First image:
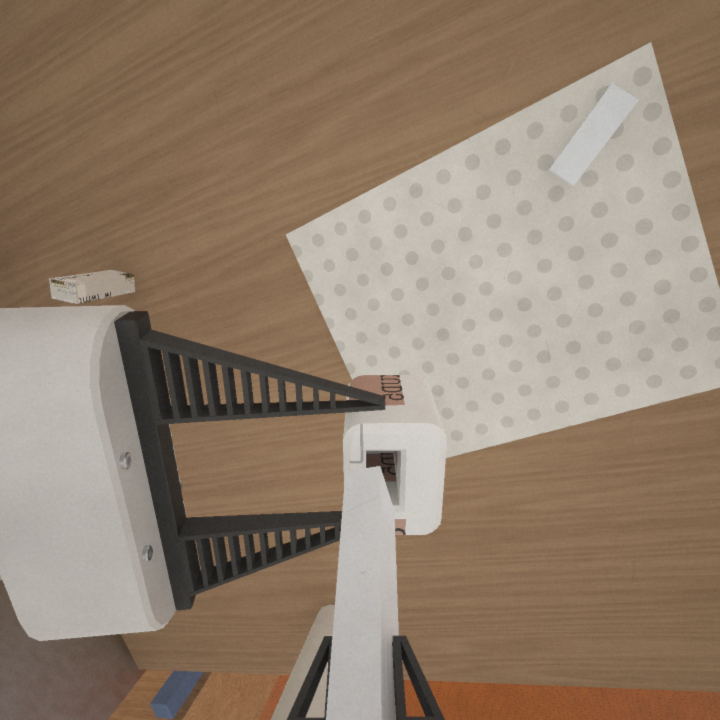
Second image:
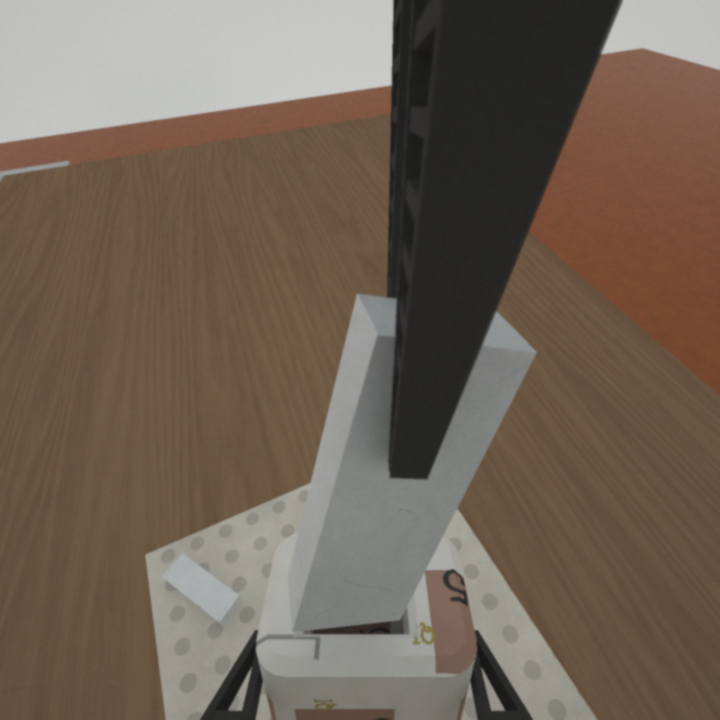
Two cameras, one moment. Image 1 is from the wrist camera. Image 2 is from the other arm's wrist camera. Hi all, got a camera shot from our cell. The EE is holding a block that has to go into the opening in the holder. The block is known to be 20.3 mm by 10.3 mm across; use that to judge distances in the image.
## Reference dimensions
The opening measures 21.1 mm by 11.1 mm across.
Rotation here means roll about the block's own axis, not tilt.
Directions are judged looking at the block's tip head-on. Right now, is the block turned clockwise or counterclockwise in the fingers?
clockwise

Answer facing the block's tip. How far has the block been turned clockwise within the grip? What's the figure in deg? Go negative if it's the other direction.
14

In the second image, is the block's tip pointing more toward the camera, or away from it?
away
